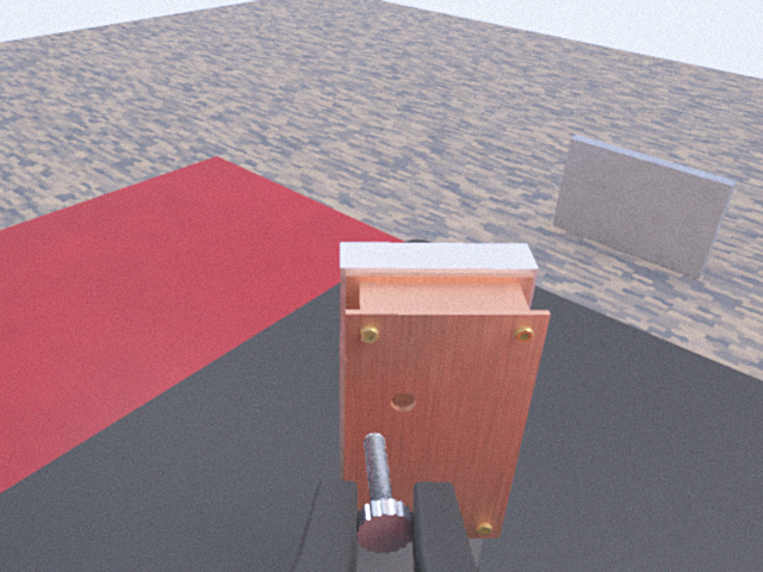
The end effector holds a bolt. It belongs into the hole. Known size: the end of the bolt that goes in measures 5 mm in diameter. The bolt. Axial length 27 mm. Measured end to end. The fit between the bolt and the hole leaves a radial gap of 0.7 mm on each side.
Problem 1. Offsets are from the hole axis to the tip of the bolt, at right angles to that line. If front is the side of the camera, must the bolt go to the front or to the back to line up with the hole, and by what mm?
To the back, 2.3 mm.

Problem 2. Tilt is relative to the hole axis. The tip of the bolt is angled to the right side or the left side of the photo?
It is angled to the left side.

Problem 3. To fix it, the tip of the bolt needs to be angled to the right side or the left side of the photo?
It needs to be angled to the right side.

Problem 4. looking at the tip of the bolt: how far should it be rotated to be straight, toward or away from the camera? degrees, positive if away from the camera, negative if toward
-4°

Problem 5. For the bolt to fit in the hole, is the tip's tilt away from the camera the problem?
Yes

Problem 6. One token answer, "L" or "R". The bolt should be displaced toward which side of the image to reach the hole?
R
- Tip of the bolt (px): (374, 440)
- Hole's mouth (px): (403, 402)
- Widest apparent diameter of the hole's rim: 25 px
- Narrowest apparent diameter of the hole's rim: 18 px
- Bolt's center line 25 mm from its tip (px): (385, 527)
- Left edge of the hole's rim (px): (390, 403)
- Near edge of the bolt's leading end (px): (373, 432)

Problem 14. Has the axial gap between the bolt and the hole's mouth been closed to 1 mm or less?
No
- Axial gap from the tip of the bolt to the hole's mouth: 14.2 mm
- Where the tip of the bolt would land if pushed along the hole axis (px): (371, 398)
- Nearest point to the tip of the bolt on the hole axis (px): (408, 444)
